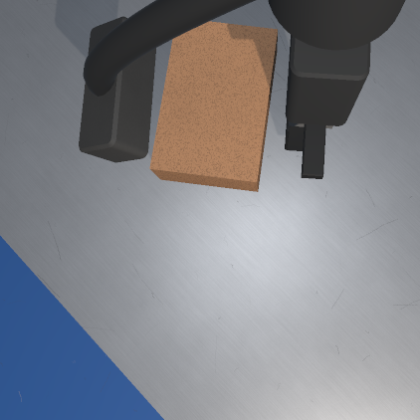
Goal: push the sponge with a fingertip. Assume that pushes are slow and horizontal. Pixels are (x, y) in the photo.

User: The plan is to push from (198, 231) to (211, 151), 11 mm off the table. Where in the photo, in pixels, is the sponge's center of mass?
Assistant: (217, 106)

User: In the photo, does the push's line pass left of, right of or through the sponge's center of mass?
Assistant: Through it

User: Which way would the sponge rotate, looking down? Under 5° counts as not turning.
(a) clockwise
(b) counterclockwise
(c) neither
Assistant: c
